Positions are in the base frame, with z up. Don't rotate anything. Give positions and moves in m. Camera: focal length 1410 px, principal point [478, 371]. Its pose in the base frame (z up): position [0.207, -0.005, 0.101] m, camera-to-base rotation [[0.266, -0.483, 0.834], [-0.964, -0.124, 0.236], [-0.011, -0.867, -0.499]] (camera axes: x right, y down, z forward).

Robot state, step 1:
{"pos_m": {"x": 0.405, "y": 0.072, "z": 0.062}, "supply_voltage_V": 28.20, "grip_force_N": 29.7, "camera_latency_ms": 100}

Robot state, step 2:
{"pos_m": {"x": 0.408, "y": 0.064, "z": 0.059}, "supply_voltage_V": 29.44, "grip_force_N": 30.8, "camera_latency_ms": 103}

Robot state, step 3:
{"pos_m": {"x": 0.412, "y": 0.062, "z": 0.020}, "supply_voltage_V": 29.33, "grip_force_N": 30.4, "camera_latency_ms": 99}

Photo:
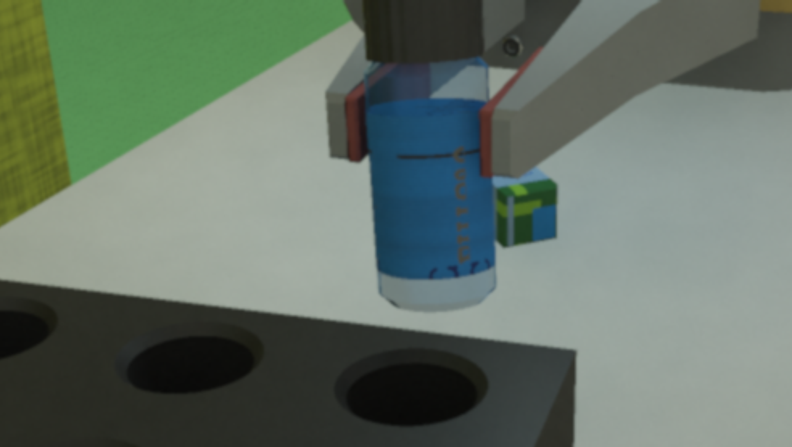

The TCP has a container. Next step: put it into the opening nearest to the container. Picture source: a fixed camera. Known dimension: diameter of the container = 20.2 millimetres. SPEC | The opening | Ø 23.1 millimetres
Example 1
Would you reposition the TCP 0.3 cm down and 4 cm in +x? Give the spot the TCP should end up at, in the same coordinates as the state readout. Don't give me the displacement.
{"x": 0.452, "y": 0.062, "z": 0.017}

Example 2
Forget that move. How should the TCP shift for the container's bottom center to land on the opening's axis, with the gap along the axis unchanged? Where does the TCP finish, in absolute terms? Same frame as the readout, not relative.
{"x": 0.408, "y": 0.066, "z": 0.020}

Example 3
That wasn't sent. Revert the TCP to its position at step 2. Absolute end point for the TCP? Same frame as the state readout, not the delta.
{"x": 0.408, "y": 0.064, "z": 0.059}
